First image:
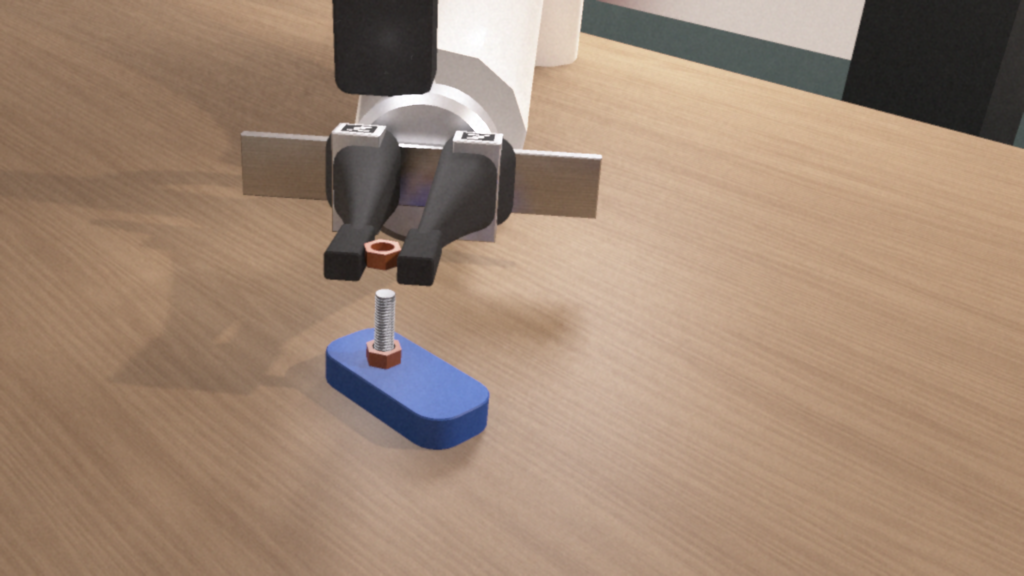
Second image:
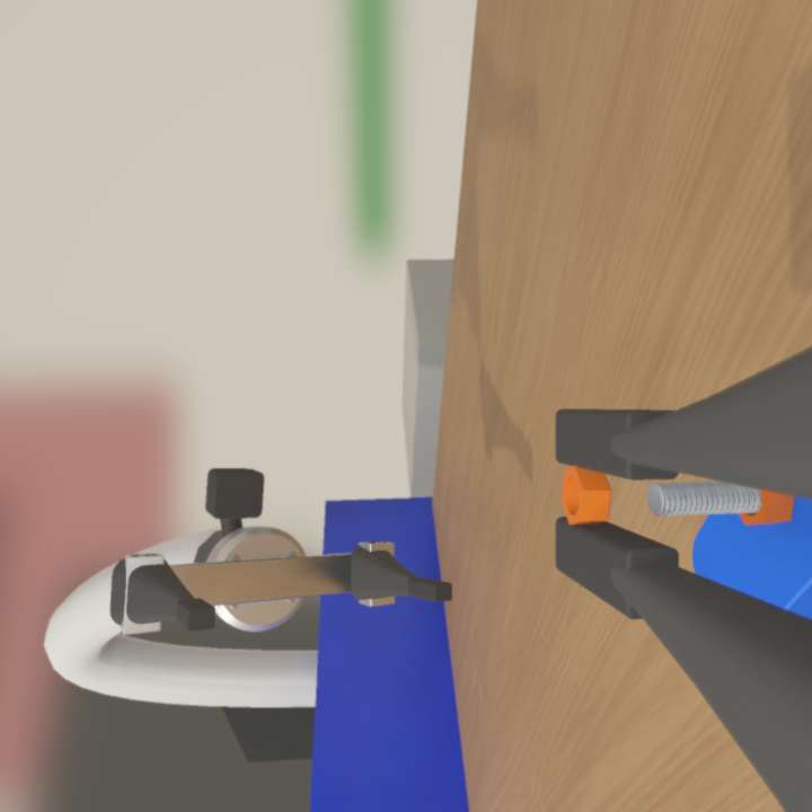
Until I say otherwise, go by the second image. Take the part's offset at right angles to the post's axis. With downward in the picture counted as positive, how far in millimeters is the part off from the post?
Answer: -1.1 mm
